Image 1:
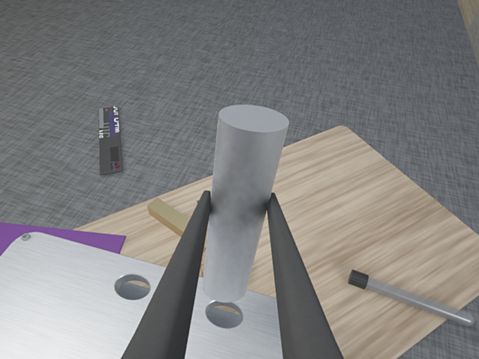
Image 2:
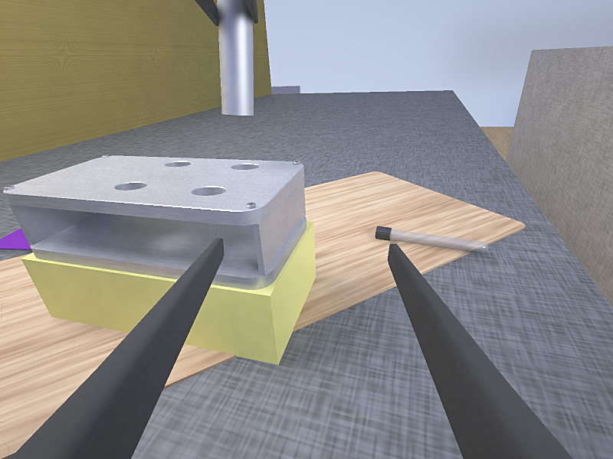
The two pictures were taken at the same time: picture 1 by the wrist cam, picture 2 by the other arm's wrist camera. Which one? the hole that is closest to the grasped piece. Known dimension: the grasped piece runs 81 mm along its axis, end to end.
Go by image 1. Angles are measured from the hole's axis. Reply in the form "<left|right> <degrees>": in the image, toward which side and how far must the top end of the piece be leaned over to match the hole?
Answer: left 6

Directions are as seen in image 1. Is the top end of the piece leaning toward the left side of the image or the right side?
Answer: Right side

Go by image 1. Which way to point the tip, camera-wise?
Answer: Away from the camera.

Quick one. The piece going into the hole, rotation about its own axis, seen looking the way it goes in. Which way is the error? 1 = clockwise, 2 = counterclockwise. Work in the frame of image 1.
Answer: 2

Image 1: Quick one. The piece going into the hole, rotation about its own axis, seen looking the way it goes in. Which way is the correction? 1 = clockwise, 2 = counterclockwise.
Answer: 1

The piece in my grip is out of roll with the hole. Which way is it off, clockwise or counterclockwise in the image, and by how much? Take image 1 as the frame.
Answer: Counterclockwise, by 14°.

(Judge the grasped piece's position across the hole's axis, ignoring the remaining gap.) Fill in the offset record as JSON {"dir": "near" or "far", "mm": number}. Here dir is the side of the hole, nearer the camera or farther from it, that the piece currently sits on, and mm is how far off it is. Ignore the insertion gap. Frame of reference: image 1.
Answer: {"dir": "near", "mm": 1}

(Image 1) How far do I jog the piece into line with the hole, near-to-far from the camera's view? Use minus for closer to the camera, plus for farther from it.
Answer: +1 mm
